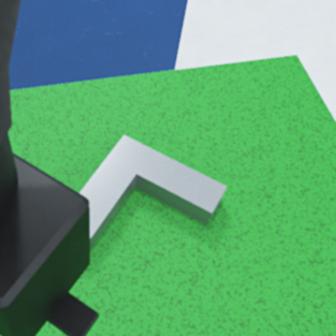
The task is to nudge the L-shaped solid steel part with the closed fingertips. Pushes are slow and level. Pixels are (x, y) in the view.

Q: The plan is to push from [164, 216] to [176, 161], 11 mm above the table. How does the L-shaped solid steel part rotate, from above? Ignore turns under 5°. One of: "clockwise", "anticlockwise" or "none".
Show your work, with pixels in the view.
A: In the view, it goes mostly up.
The center of mass is at [135, 189].
The push's line passes right of the center of mass.
Pushing up, right of the center of mass, turns it counterclockwise.
Answer: anticlockwise
